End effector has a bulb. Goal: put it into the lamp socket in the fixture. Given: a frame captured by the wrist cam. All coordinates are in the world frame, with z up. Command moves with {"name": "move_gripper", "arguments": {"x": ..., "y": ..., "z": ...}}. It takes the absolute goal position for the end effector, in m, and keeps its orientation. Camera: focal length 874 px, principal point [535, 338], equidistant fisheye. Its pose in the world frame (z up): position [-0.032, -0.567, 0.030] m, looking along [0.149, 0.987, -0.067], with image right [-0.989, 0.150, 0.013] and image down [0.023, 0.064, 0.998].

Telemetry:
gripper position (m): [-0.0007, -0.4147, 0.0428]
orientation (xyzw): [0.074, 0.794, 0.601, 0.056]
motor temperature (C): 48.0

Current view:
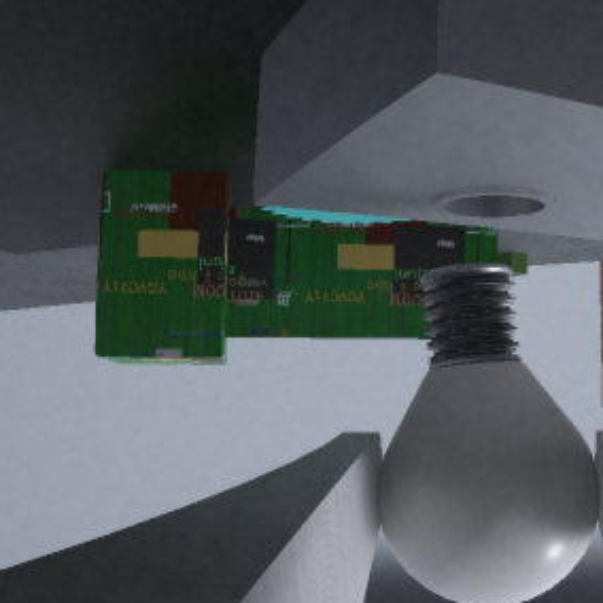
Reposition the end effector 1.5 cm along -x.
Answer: {"name": "move_gripper", "arguments": {"x": -0.0157, "y": -0.4147, "z": 0.0428}}
